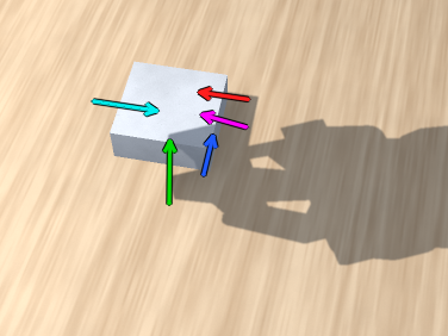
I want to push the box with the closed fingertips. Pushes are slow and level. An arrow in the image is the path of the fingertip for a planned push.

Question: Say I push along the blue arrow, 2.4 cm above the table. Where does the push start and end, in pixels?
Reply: From [203, 174] to [212, 136]

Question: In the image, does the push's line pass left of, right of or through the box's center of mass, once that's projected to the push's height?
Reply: Right of it

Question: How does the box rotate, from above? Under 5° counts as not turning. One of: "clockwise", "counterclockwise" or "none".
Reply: counterclockwise
